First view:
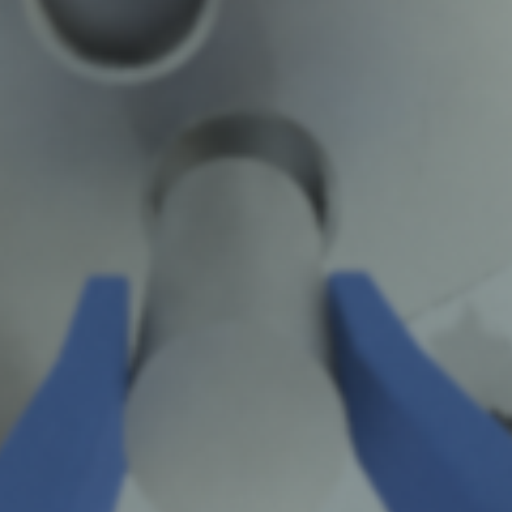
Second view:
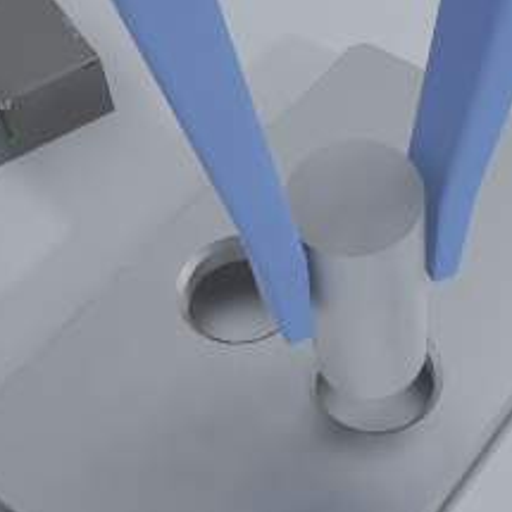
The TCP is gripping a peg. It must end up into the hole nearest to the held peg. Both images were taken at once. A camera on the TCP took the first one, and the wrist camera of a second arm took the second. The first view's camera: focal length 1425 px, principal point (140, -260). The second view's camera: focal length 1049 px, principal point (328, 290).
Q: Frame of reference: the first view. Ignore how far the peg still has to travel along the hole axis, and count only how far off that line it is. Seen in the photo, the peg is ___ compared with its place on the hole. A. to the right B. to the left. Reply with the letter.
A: B

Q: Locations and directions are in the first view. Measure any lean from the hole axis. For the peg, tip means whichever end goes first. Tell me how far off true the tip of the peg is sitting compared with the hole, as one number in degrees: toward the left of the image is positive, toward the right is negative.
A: -5°

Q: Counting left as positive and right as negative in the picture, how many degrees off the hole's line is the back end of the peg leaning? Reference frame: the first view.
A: 5°

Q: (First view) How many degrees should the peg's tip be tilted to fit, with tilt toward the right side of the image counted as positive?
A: -5°
